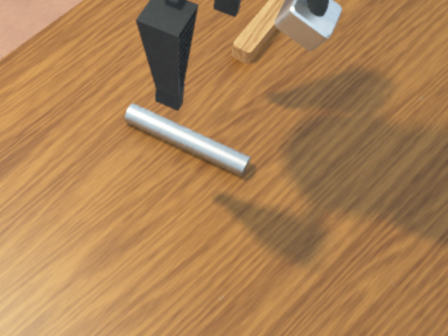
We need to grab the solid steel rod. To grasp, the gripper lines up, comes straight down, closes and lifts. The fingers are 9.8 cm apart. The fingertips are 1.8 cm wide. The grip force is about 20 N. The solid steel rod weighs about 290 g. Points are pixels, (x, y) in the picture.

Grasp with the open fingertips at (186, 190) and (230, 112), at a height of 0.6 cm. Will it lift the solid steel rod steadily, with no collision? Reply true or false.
true
